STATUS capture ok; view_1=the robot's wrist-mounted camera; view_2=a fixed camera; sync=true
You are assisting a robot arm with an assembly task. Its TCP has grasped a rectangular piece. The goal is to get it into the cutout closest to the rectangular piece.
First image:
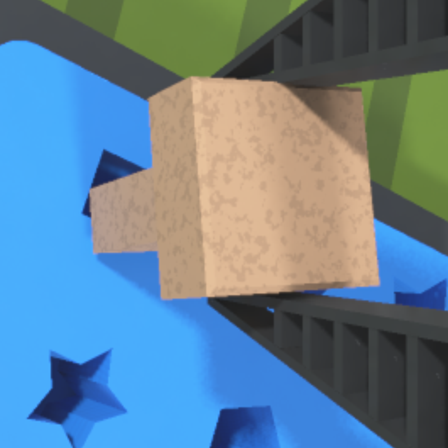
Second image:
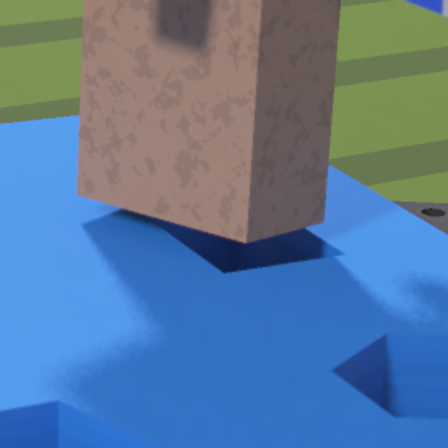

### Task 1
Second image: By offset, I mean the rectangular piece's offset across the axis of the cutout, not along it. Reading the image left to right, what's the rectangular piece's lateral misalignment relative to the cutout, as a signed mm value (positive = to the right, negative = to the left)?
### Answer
-3.1 mm
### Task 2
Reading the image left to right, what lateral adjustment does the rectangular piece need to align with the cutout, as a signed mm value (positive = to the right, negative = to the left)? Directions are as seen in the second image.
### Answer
+3.1 mm
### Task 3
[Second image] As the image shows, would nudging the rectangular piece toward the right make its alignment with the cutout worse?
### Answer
No
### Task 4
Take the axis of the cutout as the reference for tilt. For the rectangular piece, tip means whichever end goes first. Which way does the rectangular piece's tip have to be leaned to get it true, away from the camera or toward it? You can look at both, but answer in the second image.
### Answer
Away
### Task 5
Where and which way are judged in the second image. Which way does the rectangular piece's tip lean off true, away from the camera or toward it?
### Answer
Toward
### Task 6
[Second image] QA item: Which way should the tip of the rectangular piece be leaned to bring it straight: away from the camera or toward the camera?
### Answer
The tip should be leaned 5° away from the camera.
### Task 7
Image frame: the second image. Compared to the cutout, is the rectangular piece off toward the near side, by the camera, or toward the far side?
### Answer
Toward the near side, 1.9 mm.
